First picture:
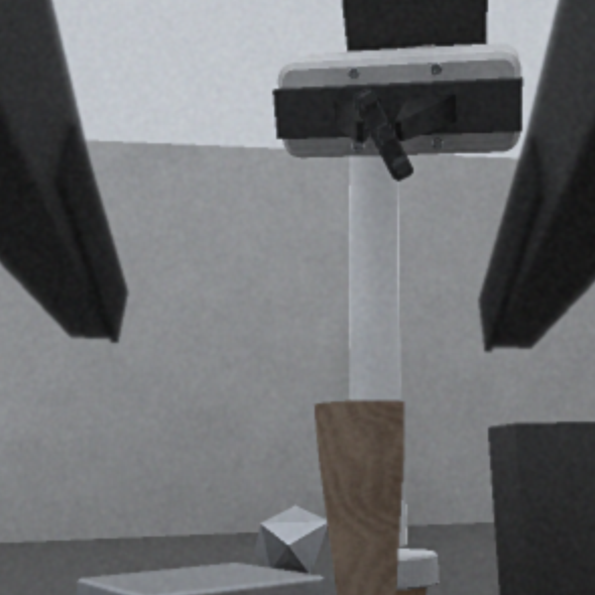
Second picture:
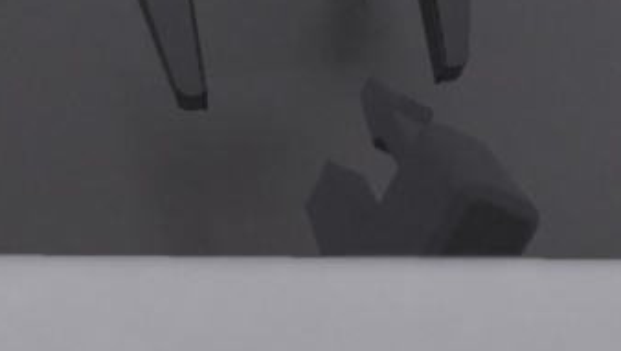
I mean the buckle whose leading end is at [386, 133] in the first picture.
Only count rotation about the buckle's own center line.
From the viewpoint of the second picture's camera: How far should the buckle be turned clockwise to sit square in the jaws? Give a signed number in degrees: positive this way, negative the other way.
-27
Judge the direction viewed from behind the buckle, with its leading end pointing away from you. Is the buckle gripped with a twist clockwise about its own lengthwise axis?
Yes
